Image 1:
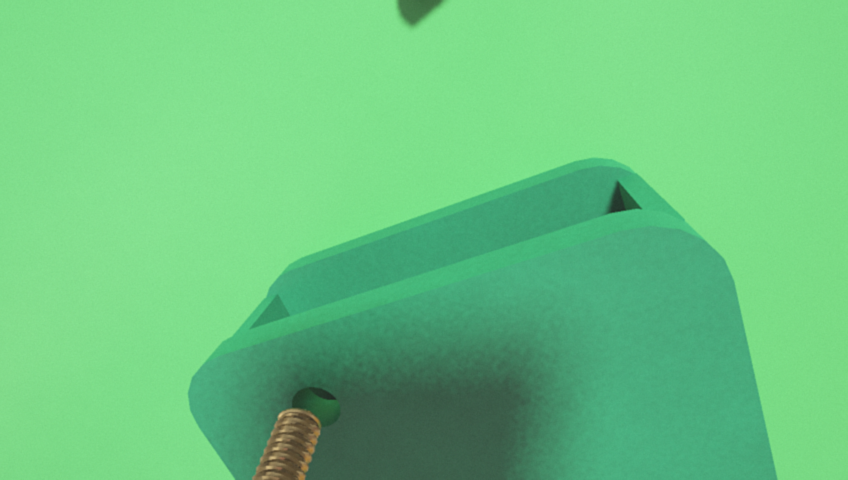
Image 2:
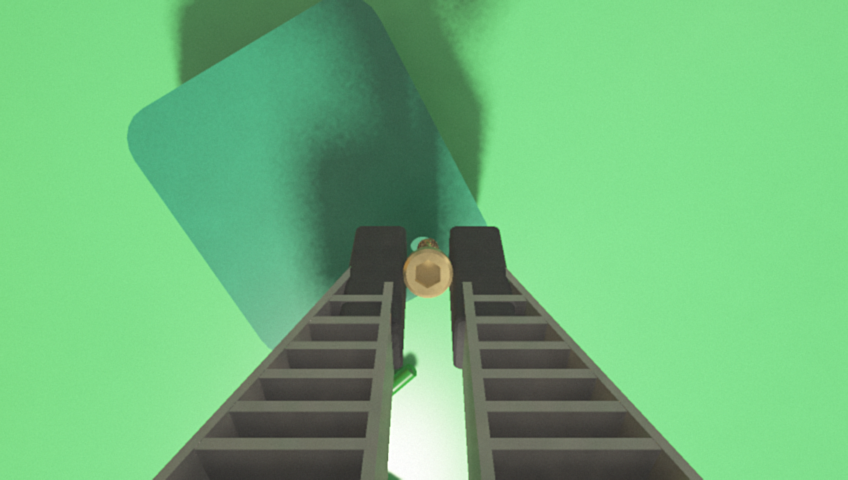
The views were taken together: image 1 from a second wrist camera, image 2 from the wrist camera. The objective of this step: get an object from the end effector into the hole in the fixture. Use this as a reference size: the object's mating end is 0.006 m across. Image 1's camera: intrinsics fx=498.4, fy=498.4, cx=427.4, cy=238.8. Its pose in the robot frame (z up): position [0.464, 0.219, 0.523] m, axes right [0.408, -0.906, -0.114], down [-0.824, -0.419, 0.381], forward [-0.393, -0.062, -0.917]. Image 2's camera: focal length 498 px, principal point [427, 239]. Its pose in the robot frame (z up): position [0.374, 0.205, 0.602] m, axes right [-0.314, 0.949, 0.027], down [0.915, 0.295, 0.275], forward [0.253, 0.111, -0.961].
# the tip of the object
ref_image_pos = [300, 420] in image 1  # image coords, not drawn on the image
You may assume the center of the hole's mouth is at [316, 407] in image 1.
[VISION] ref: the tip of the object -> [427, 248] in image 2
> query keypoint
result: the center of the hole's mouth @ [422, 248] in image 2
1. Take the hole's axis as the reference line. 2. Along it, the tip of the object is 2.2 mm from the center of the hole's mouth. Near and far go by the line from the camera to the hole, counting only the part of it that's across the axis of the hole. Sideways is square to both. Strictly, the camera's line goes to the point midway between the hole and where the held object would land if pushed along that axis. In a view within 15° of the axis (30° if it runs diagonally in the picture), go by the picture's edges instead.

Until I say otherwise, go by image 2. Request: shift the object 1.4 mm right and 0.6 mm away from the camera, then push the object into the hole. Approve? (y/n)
No. That move goes the wrong way. Tilt the object's tail end 11° away from the camera, pivoting on its tip. Shift the object 1.4 mm left and 0.6 mm away from the camera. Then push it straight in.
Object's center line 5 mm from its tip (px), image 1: [288, 454]
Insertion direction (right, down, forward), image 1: [0.11, -0.38, 0.92]
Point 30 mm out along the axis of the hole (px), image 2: [424, 289]
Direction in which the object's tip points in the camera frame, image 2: [0.00, -0.09, 1.00]
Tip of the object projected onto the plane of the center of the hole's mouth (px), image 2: [427, 246]
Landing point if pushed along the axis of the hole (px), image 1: [306, 409]
